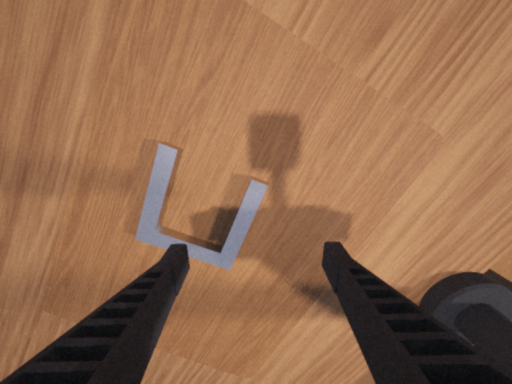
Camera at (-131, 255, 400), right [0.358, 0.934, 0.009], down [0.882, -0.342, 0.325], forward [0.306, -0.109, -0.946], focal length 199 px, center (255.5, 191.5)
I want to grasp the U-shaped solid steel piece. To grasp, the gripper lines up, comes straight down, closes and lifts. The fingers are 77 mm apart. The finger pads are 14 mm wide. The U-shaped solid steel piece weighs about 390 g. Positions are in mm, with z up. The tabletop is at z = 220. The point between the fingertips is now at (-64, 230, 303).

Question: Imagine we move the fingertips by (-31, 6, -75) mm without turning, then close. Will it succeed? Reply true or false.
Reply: false

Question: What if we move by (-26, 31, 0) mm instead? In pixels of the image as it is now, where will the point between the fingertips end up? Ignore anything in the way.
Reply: (294, 198)

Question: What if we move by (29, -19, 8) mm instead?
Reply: (243, 312)

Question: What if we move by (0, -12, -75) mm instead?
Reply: (242, 209)

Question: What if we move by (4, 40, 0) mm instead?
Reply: (325, 238)
